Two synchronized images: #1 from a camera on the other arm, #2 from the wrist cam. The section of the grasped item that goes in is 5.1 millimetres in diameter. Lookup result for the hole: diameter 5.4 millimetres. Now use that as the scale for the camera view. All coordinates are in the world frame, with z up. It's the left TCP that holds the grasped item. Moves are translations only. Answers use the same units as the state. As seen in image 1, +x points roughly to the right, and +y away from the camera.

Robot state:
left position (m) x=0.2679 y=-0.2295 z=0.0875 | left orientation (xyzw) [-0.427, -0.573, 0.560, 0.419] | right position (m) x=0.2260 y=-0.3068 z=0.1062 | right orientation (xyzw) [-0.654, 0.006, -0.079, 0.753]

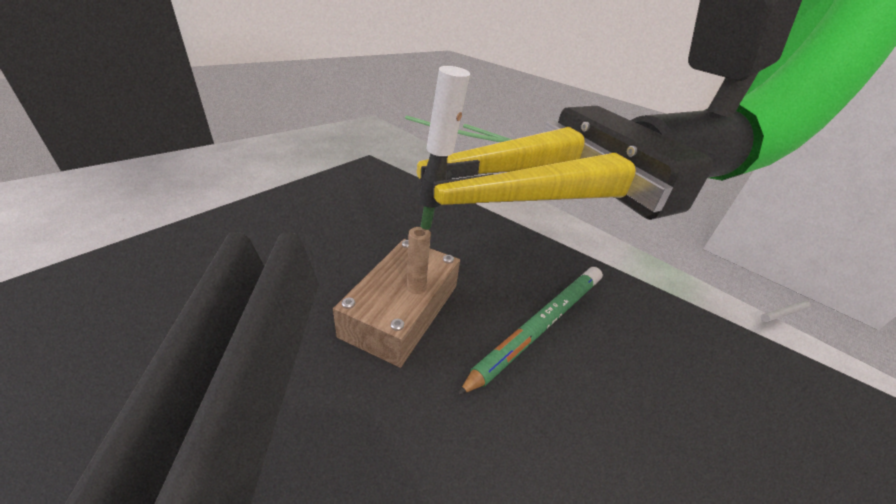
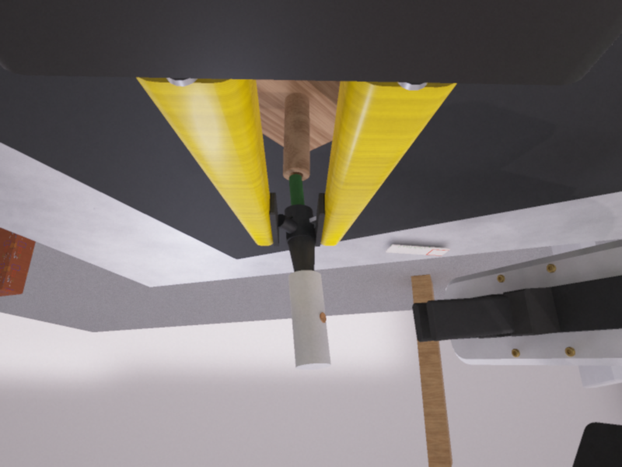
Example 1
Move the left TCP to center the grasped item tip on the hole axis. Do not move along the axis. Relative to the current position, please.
x=-0.0028 y=-0.0013 z=0.0000
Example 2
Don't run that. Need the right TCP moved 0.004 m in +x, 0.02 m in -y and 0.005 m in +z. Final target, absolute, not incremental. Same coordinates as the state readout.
x=0.2300 y=-0.3268 z=0.1112
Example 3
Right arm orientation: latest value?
[-0.654, 0.006, -0.079, 0.753]
